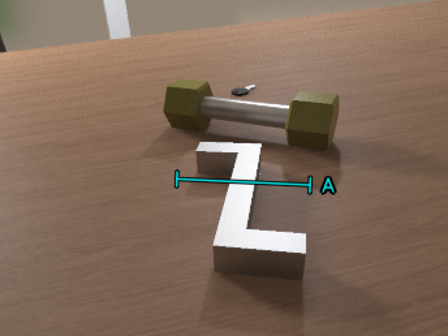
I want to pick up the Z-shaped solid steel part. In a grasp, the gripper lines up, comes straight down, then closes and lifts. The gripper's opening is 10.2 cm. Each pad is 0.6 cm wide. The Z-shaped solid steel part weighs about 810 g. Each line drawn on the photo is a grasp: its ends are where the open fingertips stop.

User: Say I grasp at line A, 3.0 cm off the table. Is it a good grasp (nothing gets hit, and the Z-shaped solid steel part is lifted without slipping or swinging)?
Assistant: No
